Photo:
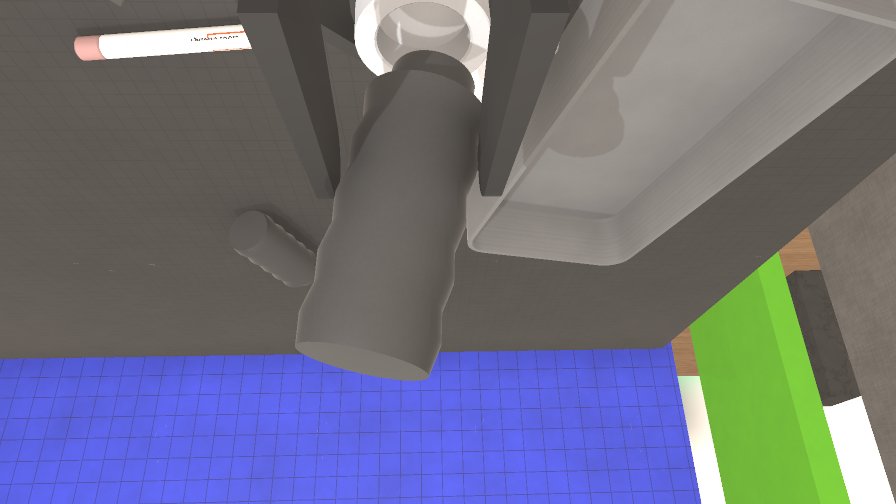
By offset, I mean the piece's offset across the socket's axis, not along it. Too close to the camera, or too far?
Too far.
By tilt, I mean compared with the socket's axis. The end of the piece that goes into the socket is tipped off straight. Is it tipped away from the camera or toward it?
toward
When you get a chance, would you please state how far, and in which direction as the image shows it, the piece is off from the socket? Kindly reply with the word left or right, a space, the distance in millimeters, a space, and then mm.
right 2 mm
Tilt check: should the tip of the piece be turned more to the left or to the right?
left
